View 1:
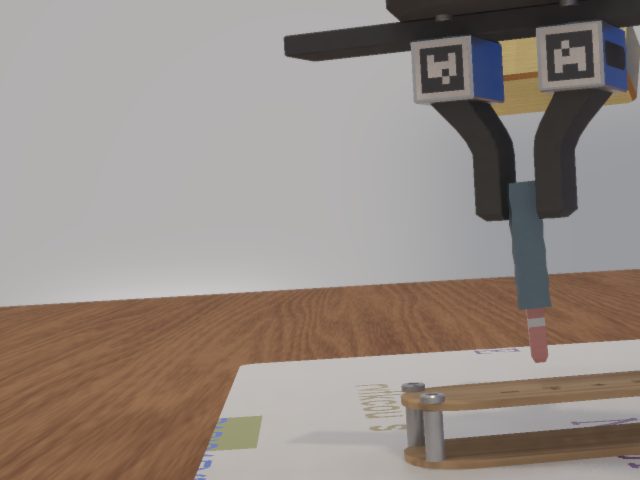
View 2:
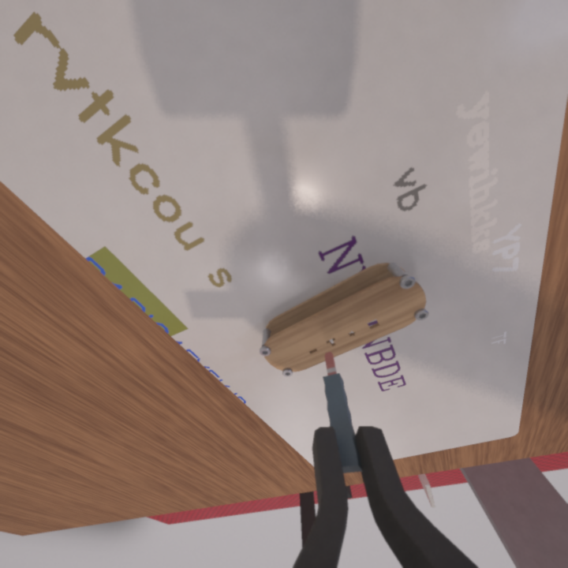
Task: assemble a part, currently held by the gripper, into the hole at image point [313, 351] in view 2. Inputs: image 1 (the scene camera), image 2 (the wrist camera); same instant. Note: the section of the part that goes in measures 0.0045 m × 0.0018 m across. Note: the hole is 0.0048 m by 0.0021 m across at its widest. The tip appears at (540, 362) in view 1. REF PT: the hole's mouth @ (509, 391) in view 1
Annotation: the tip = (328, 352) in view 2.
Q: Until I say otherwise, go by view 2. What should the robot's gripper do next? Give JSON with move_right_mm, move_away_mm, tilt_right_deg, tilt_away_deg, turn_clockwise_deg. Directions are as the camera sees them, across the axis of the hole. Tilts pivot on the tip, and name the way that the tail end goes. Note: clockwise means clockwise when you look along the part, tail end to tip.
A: {"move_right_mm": -8.2, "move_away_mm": 5.1, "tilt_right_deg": 2, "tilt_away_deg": -3, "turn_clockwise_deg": -10}

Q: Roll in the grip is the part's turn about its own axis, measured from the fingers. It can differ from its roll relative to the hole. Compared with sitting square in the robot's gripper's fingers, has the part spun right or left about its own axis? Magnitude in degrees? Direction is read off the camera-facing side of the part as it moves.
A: Can't tell exactly from this view: somewhere between 44° left and 1° right. A closer look or another angle would help.

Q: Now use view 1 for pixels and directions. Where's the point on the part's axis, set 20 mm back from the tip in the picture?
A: (532, 288)

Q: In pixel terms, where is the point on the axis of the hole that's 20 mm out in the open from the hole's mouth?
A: (505, 317)

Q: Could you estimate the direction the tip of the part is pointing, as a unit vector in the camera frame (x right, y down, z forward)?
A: [0.11, 0.99, 0.05]

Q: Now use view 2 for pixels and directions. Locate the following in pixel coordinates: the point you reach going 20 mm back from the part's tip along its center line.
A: (334, 388)

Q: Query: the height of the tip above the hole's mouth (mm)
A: 7

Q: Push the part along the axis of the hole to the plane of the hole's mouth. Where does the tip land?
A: (326, 343)

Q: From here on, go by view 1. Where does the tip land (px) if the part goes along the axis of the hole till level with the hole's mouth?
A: (541, 388)
